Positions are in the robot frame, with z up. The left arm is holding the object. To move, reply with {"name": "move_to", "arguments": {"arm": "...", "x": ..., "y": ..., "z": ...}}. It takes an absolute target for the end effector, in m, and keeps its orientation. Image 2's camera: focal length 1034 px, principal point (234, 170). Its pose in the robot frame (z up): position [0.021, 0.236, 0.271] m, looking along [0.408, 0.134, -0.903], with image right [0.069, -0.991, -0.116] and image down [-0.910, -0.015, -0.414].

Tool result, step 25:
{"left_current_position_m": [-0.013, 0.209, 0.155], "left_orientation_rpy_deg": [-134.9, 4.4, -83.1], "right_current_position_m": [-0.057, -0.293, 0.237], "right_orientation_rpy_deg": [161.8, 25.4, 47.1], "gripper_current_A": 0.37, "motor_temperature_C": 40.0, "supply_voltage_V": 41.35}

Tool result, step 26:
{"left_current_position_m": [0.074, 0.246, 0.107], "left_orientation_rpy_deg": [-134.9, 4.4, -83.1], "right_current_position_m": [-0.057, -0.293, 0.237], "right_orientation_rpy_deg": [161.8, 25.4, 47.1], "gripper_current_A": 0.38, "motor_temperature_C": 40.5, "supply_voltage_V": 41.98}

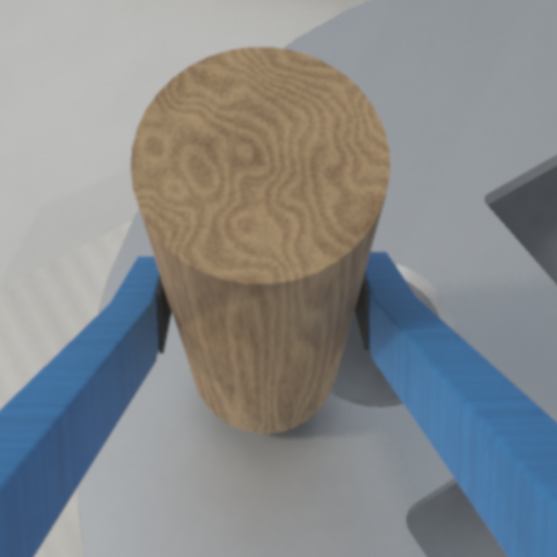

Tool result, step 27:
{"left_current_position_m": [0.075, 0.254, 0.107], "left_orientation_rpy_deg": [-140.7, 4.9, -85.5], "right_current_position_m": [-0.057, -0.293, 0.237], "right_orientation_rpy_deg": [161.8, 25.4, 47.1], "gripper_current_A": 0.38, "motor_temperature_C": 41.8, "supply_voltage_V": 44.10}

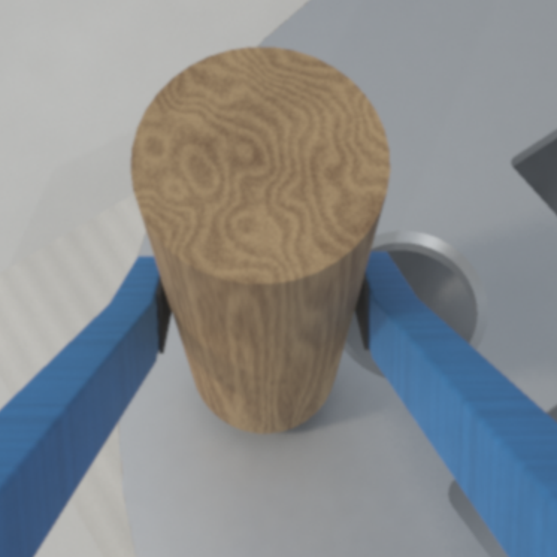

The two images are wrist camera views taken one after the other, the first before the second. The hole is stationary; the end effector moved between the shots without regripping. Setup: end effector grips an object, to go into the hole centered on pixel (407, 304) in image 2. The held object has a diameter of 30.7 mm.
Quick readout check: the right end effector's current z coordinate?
0.237

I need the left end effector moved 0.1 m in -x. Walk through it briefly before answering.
Now at [0.075, 0.254, 0.107]
Move by [-0.100, 0.000, 0.000]
x: 0.075 - 0.100 = -0.025
y: 0.254 + 0.000 = 0.254
z: 0.107 + 0.000 = 0.107
So: {"name": "move_to", "arguments": {"arm": "left", "x": -0.025, "y": 0.254, "z": 0.107}}

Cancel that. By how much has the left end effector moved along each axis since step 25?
[0.088, 0.045, -0.048]

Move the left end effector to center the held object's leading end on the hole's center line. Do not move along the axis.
{"name": "move_to", "arguments": {"arm": "left", "x": 0.093, "y": 0.223, "z": 0.104}}
